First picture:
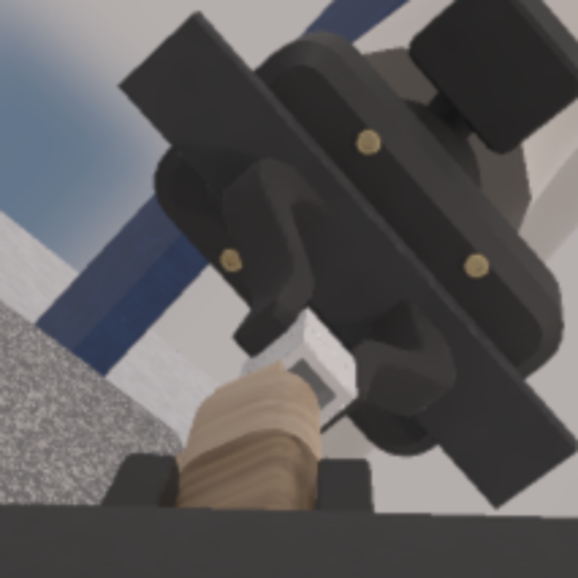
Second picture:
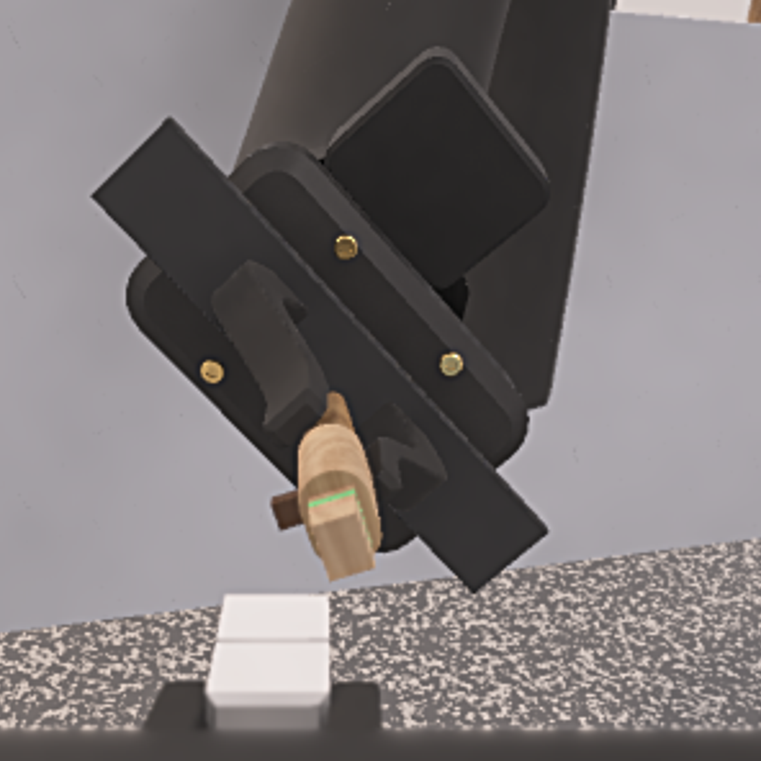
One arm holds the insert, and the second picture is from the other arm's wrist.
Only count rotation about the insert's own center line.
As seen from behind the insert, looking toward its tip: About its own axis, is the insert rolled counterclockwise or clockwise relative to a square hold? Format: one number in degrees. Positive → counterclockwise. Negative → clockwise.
25
